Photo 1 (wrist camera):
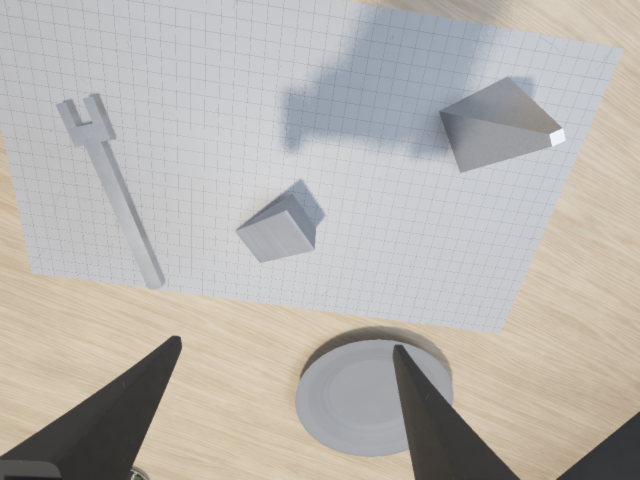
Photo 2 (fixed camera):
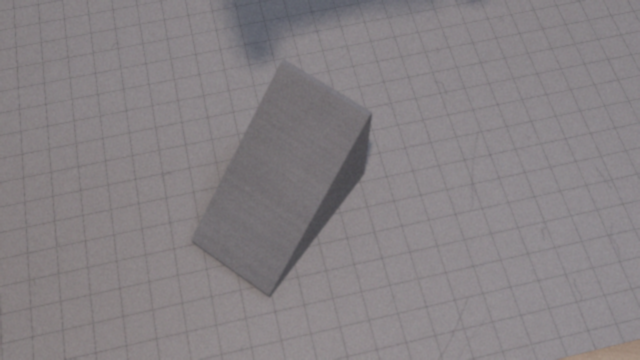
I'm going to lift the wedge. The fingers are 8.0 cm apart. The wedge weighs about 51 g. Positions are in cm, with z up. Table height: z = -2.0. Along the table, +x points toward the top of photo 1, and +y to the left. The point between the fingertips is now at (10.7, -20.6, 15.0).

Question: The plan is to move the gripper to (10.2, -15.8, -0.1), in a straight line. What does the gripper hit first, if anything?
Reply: The wedge

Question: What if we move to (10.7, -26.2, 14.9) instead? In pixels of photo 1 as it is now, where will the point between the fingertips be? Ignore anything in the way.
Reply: (435, 346)

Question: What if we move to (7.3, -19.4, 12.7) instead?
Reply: (270, 370)
